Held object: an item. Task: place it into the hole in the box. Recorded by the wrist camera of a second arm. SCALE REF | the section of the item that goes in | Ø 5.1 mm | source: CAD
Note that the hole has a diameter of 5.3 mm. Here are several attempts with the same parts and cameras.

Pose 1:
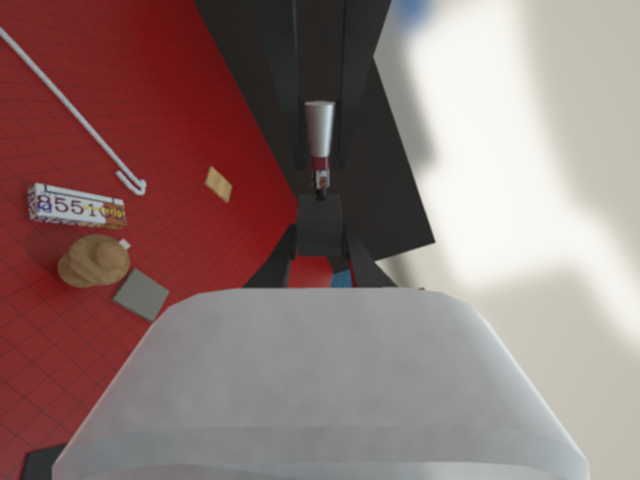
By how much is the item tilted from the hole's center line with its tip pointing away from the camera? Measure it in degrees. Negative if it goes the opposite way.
0
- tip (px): (320, 194)
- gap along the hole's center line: 2.3 mm

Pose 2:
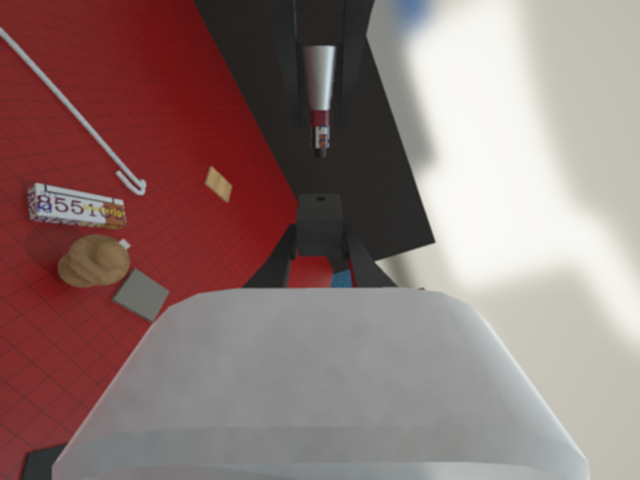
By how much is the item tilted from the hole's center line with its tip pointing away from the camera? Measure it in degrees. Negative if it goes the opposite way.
0
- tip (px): (320, 156)
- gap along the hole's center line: 21.8 mm

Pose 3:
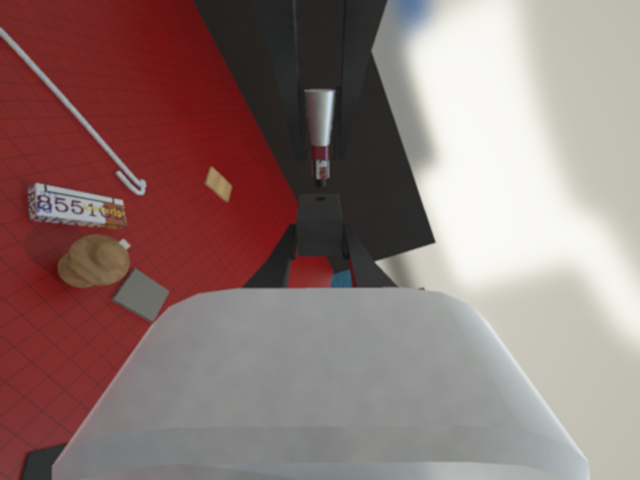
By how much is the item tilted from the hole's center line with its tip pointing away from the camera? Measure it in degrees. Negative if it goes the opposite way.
0
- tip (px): (320, 185)
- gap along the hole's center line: 7.1 mm

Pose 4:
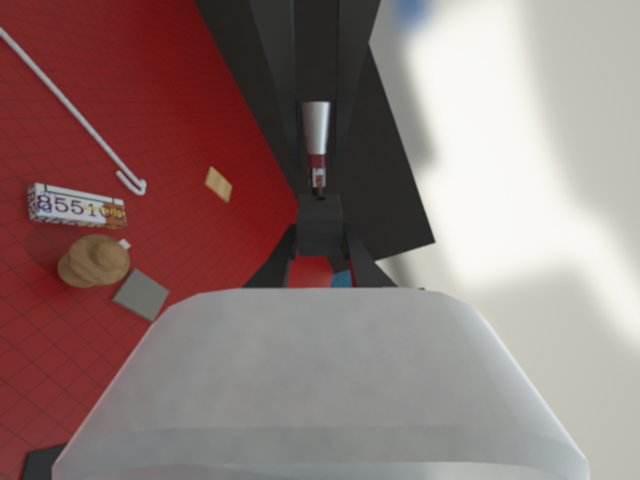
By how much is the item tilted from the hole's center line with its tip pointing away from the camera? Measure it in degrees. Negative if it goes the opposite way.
-10
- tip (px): (316, 194)
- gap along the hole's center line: 2.2 mm

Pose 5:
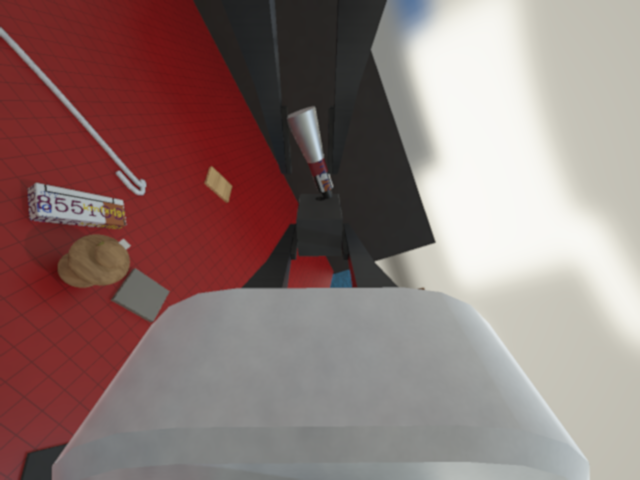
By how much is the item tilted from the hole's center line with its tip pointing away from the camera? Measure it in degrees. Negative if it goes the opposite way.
1
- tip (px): (328, 196)
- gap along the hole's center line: 0.9 mm

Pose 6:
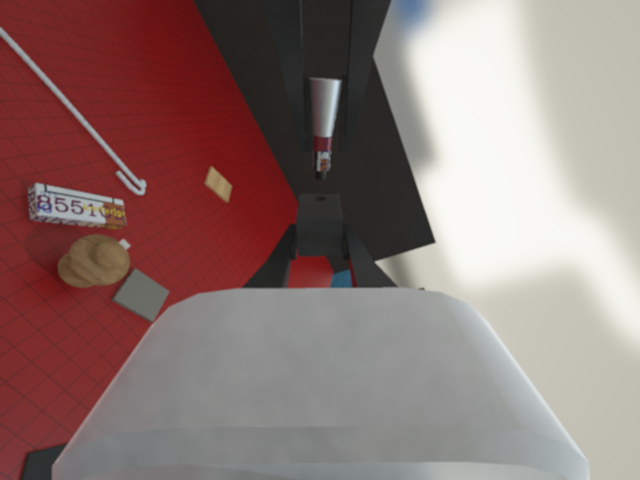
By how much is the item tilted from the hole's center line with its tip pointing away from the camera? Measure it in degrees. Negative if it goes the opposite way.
0
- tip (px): (320, 178)
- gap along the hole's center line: 11.2 mm

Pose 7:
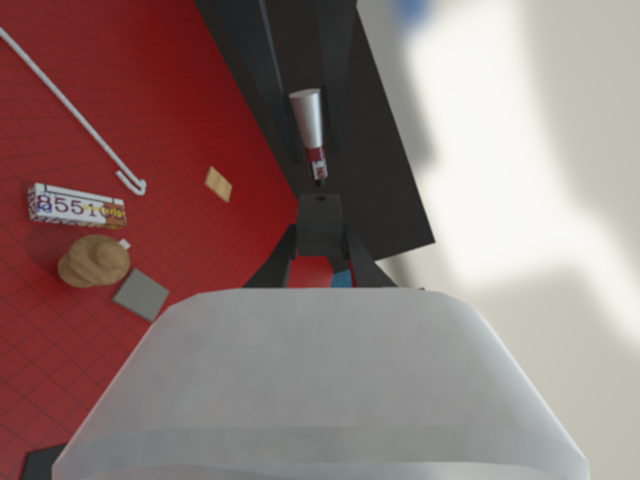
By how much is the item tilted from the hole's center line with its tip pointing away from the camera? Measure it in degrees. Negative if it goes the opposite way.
5
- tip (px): (320, 184)
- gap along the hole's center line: 7.1 mm

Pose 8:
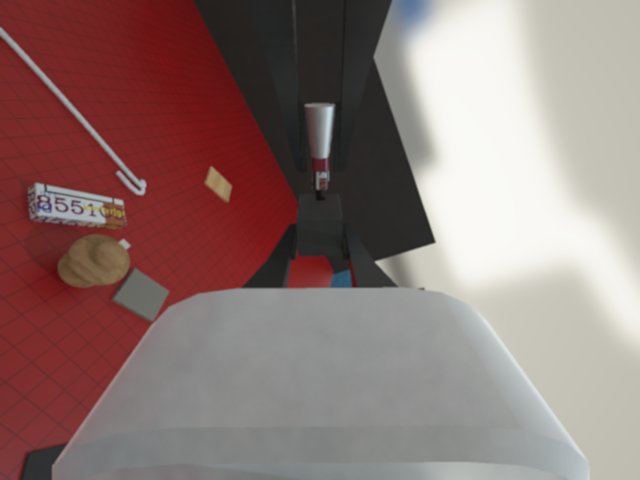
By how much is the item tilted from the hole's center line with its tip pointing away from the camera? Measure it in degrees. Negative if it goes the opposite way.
0
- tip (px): (320, 195)
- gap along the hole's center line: 1.6 mm
